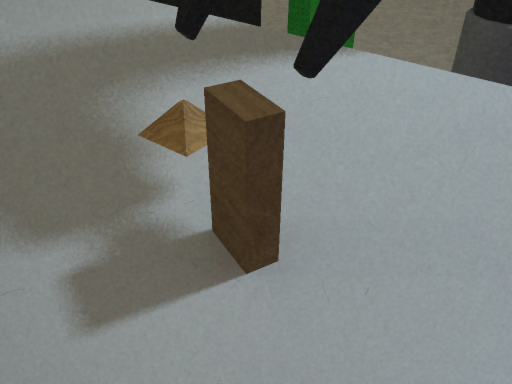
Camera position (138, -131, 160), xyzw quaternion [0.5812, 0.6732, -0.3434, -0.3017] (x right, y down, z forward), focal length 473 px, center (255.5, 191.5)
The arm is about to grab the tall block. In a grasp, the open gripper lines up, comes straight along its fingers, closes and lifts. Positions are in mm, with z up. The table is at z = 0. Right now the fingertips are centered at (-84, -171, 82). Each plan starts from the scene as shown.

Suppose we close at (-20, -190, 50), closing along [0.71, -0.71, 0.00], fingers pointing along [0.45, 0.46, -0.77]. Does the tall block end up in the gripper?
No

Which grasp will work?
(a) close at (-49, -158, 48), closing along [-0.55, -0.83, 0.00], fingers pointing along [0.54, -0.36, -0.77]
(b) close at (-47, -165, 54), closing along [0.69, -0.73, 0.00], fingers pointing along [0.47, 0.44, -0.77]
(b)

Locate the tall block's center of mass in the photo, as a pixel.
(243, 180)

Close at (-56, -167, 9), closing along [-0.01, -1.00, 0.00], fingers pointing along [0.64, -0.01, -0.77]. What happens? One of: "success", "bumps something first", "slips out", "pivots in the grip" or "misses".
slips out

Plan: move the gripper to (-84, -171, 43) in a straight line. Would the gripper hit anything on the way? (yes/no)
no

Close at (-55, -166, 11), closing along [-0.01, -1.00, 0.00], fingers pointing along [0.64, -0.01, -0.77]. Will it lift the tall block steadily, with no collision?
No

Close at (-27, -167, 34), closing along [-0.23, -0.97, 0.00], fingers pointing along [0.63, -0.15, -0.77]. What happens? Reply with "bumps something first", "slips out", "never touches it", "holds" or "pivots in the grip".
holds

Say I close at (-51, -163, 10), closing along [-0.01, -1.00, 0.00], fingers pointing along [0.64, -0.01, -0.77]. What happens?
A finger catches its edge, and pushes it aside.

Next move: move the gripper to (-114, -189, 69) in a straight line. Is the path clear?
Yes

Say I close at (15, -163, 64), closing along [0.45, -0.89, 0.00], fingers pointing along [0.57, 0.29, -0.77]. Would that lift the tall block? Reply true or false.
false

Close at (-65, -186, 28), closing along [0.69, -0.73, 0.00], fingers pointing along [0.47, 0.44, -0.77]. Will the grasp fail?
Yes

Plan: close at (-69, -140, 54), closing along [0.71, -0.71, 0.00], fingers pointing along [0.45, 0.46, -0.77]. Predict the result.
A finger hits the tall block on the way in.
